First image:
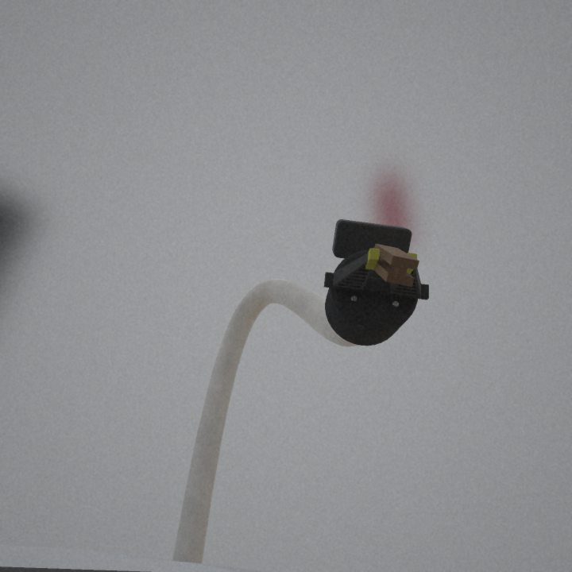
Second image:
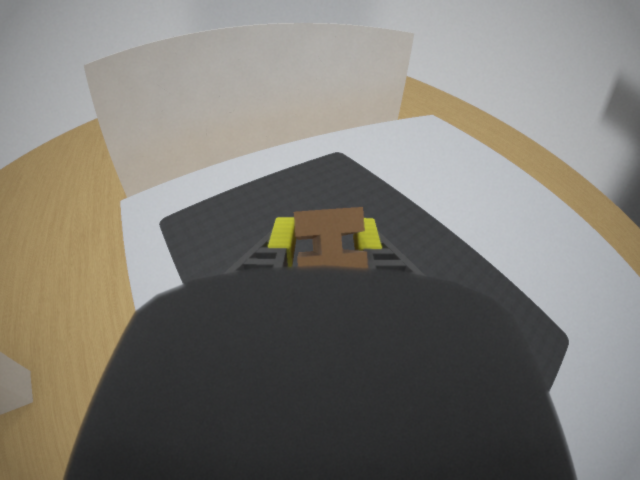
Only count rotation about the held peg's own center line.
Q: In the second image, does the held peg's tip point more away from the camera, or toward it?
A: away

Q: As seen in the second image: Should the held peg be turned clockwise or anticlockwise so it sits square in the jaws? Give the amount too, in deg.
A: clockwise, 5°

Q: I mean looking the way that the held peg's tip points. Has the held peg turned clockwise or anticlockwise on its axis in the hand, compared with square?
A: anticlockwise
